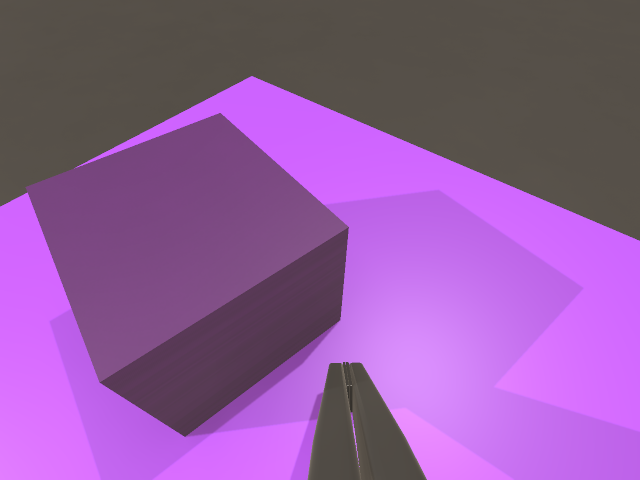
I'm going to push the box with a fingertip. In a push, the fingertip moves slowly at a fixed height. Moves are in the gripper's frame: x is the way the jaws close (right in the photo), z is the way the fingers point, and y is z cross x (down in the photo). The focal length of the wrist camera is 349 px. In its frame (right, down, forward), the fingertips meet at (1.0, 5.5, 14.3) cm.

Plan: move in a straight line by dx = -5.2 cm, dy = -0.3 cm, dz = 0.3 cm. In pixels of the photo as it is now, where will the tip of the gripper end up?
(220, 362)

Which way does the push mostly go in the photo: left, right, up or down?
left

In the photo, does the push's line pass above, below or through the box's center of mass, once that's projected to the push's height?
Below it

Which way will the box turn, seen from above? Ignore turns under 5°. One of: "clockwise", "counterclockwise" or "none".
clockwise
